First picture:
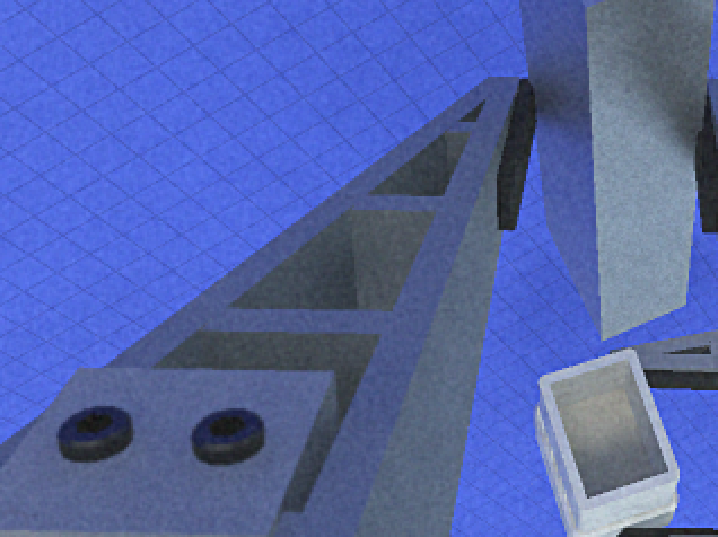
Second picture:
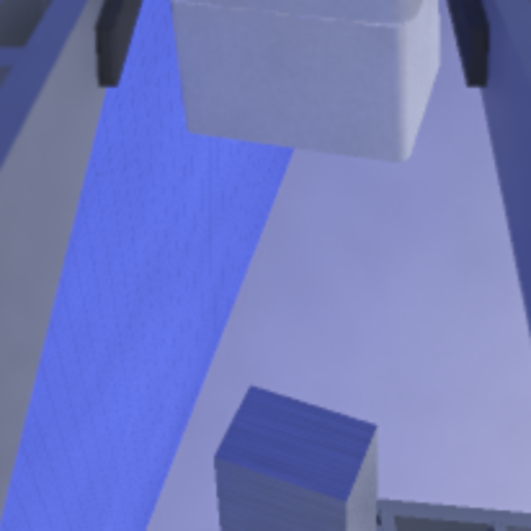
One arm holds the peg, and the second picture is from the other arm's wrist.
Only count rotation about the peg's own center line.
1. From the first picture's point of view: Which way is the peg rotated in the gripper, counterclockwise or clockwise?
counterclockwise

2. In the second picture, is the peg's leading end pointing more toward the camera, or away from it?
toward

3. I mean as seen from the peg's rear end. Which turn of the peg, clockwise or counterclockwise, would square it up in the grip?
clockwise

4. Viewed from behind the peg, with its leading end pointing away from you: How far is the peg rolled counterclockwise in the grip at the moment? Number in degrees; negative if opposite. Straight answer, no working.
26
